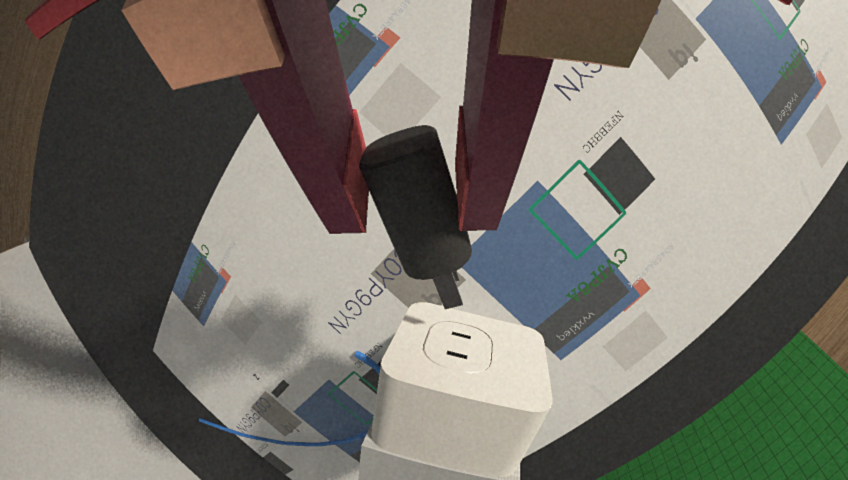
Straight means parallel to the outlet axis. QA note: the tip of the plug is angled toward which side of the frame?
Right
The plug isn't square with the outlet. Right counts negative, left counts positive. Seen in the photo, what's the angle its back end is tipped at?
24°
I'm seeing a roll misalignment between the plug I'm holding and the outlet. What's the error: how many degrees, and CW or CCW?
12° CCW
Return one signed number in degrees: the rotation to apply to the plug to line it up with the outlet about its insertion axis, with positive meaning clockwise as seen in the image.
12
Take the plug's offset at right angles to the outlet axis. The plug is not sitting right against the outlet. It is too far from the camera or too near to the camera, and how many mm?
Too far from the camera, by 5 mm.
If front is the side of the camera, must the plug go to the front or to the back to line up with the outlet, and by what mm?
To the front, 5 mm.
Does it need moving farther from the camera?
No.
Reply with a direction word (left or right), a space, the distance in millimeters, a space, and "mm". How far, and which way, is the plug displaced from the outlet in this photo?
left 7 mm
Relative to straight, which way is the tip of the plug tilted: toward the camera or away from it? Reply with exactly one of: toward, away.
away
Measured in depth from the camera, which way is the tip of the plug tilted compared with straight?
Away from the camera
